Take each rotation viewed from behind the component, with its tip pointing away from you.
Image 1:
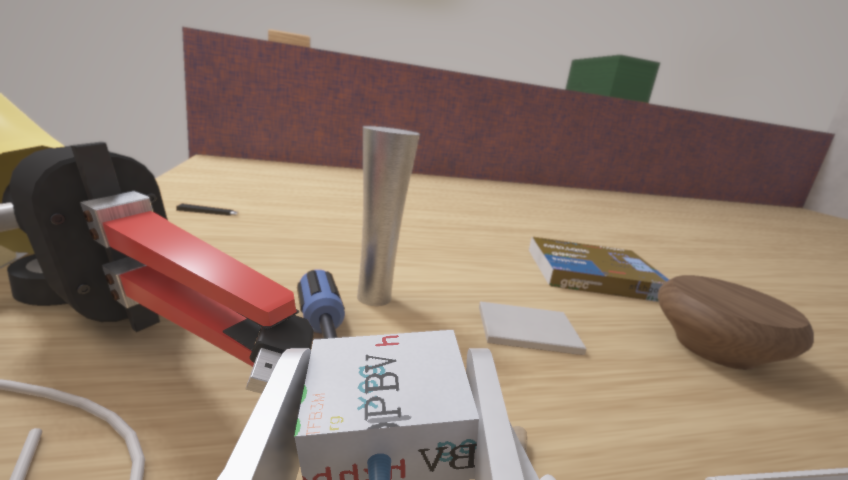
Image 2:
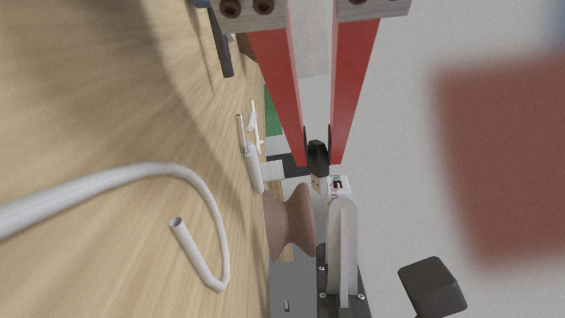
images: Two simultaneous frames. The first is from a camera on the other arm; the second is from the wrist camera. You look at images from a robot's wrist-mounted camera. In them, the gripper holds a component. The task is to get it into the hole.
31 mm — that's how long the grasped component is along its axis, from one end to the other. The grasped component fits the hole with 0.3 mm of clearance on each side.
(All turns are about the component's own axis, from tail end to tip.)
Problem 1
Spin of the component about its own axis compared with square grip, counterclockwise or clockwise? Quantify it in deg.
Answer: 27.7° counterclockwise
